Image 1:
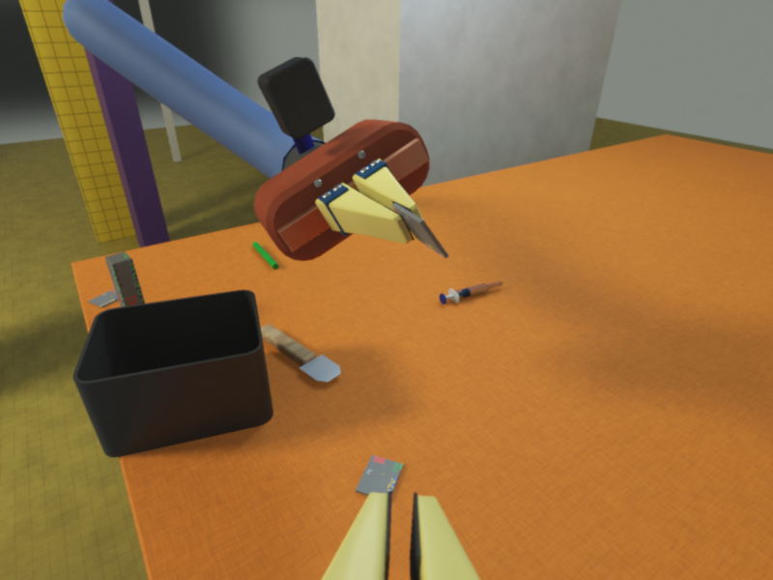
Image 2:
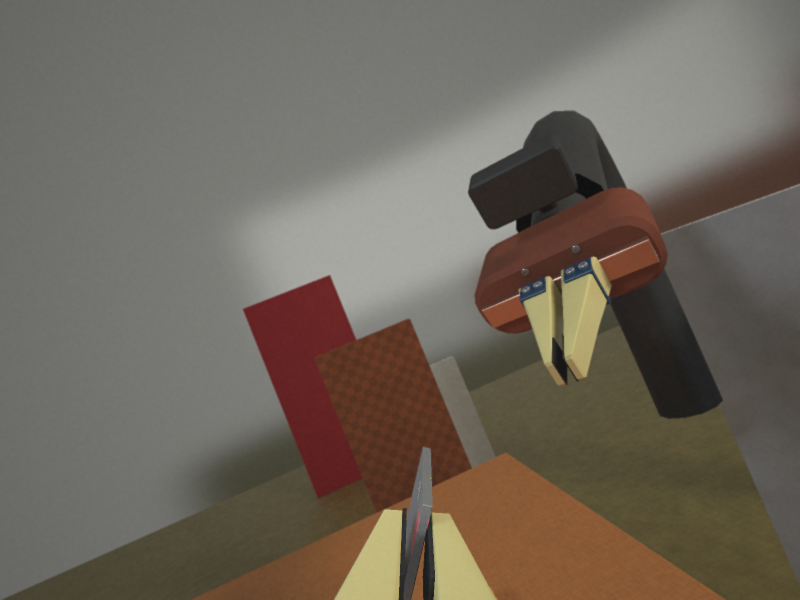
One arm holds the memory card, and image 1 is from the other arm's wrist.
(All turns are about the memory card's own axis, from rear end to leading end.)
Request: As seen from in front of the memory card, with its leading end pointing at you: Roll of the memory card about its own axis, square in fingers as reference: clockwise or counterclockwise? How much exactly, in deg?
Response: 9° counterclockwise
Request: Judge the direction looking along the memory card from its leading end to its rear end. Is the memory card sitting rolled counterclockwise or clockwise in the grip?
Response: Counterclockwise
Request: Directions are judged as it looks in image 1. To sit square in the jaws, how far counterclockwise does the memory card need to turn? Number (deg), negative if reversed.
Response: -9
